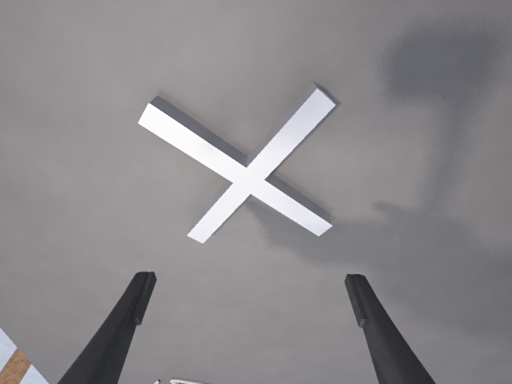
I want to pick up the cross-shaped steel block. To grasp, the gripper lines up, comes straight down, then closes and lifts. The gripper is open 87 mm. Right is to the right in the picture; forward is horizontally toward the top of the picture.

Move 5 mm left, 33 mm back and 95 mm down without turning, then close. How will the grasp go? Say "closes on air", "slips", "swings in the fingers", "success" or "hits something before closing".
hits something before closing

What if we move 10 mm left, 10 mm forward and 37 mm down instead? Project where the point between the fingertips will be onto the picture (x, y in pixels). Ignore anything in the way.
(234, 207)

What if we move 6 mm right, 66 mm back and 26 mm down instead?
(261, 302)

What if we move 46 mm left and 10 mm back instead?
(155, 288)

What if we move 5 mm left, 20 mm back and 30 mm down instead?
(243, 253)

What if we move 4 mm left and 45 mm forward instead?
(239, 197)

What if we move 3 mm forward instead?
(251, 272)

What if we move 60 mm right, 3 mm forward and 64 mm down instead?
(344, 190)

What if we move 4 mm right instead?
(260, 276)
